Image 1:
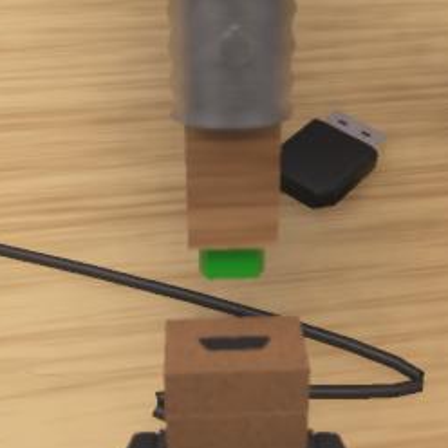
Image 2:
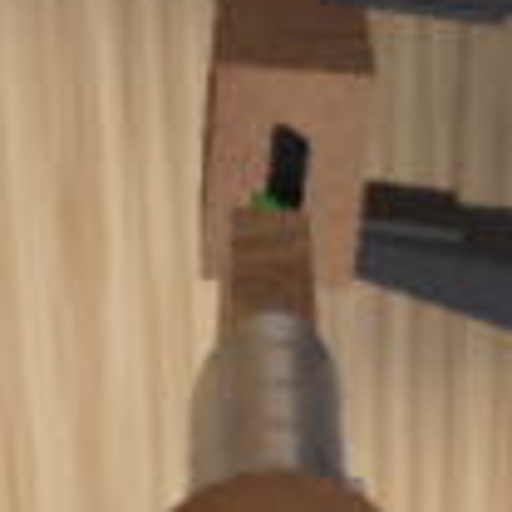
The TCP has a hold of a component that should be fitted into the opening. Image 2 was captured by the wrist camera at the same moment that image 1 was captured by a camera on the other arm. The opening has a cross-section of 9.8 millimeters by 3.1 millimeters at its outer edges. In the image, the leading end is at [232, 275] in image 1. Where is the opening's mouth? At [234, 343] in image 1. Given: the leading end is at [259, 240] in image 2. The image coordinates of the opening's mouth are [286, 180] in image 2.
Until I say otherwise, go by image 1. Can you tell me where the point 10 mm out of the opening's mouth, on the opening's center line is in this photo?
[234, 279]

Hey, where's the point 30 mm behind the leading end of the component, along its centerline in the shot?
[231, 53]

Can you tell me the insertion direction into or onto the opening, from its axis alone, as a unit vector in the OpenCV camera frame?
[0.00, 0.91, 0.41]

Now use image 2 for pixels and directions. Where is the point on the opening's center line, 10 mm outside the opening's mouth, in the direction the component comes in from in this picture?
[290, 244]

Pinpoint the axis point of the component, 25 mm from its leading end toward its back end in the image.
[266, 437]

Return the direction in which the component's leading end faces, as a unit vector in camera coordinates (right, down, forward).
[-0.02, -0.38, 0.92]

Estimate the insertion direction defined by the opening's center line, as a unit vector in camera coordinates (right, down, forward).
[-0.02, -0.38, 0.92]

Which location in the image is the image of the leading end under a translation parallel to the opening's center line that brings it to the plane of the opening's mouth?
[257, 180]

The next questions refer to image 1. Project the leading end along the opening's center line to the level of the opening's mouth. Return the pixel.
[232, 333]

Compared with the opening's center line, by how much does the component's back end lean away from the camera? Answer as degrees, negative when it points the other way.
0

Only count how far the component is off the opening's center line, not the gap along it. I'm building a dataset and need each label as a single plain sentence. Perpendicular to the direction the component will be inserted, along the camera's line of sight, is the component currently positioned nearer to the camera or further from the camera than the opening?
It is positioned further from the camera.
